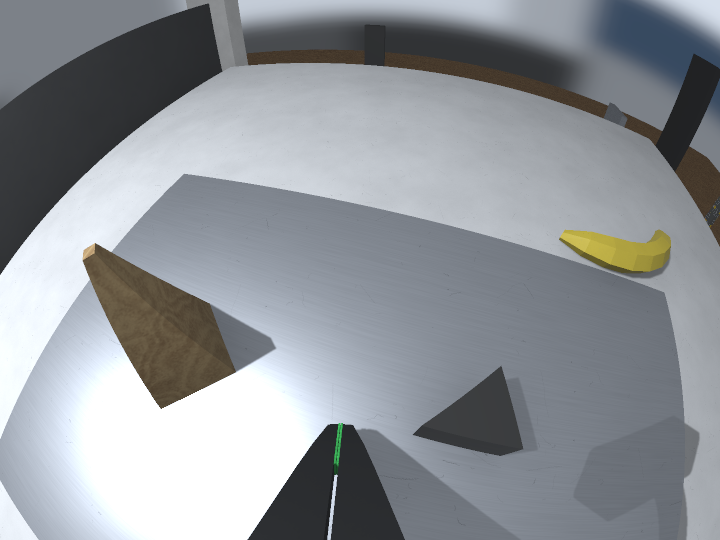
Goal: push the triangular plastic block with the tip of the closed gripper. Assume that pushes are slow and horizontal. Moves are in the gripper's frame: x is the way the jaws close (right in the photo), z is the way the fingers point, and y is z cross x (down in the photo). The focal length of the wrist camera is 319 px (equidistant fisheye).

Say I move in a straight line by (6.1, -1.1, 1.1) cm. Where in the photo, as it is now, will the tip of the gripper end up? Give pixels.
(472, 392)

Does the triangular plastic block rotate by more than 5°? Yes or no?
Yes
